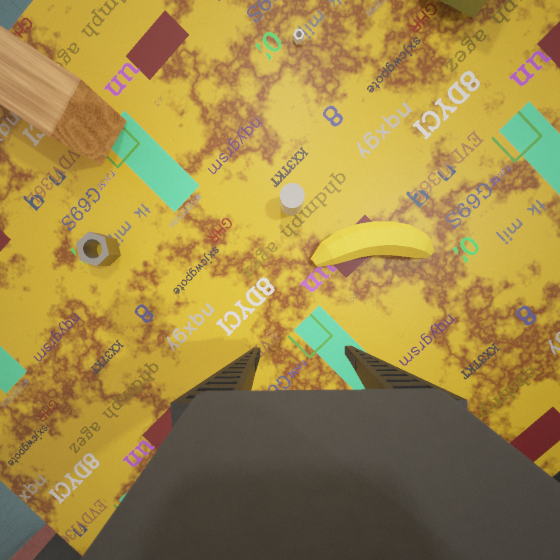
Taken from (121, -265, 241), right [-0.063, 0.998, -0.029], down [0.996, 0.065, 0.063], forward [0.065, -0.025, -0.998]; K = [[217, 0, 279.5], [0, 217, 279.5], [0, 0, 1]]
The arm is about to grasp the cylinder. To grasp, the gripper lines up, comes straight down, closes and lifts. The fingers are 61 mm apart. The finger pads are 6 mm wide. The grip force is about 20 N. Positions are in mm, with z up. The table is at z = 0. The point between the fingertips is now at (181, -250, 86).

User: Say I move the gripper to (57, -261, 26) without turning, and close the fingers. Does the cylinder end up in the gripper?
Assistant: Yes

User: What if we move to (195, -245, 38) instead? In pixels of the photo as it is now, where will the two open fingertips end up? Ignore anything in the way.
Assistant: (270, 345) and (334, 344)

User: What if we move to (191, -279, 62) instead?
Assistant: (229, 348) and (301, 347)

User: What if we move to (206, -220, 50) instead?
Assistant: (297, 364) and (365, 363)

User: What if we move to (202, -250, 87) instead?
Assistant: (258, 378) and (342, 377)
